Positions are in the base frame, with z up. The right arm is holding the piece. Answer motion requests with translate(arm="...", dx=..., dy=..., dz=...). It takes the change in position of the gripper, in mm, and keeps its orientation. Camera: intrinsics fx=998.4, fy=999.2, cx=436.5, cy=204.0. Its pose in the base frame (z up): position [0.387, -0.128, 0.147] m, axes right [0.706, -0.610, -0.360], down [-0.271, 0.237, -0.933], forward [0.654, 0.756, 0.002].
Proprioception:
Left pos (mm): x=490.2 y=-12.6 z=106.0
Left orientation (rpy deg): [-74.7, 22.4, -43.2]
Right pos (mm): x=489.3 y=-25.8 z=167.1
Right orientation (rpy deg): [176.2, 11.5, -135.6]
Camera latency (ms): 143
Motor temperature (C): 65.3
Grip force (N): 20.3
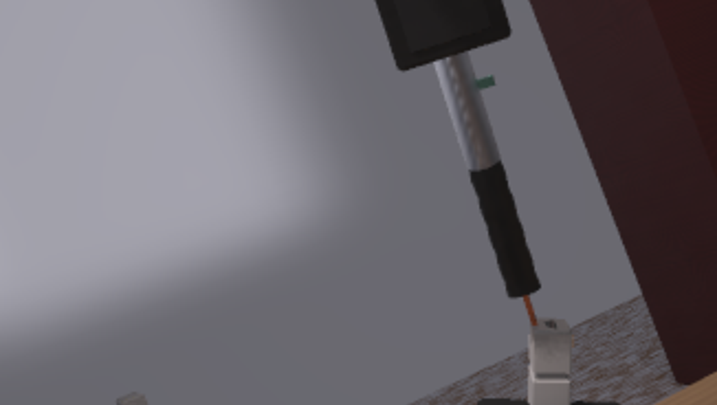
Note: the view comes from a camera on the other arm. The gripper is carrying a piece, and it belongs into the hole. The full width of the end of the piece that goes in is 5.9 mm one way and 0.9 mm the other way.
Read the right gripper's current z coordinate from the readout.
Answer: 167.1
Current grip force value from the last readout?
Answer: 20.3 N
